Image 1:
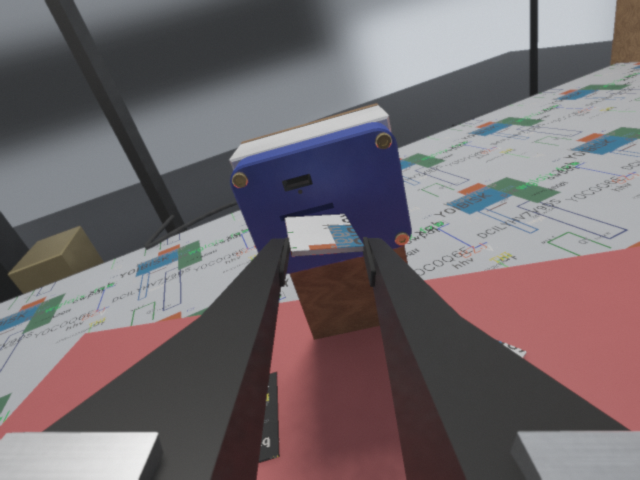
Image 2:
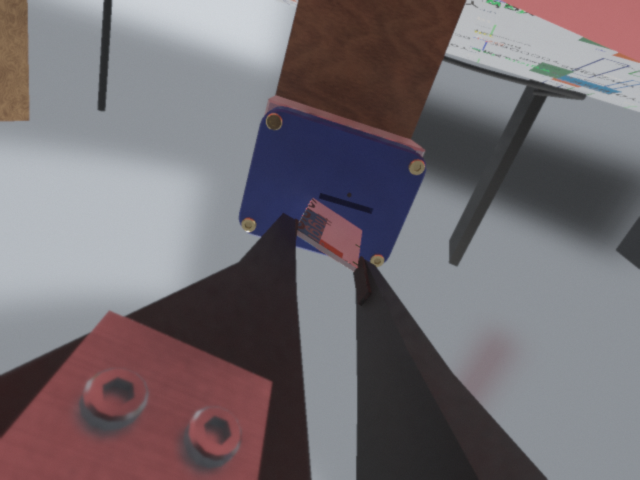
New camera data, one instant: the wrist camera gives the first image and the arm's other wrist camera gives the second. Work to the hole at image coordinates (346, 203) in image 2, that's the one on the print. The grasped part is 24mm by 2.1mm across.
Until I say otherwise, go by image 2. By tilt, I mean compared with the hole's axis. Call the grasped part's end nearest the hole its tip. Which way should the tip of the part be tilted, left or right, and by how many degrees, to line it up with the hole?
Left, 9 degrees
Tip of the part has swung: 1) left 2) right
2
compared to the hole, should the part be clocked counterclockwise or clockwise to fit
counterclockwise
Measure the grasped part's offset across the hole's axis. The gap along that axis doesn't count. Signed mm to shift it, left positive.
-5.0 mm
